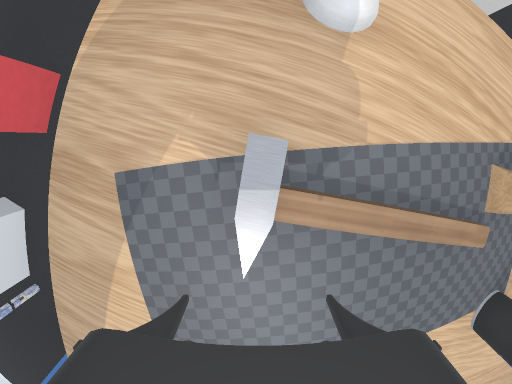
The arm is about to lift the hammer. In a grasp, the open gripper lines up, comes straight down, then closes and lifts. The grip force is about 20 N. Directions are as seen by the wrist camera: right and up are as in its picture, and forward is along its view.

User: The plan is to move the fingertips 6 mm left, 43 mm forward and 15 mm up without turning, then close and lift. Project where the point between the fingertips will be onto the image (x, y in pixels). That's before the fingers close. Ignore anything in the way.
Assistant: [247, 248]

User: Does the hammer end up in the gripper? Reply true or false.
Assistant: false

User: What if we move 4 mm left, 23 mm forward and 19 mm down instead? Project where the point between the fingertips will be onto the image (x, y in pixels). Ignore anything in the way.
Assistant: [250, 312]

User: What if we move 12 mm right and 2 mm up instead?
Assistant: [282, 295]
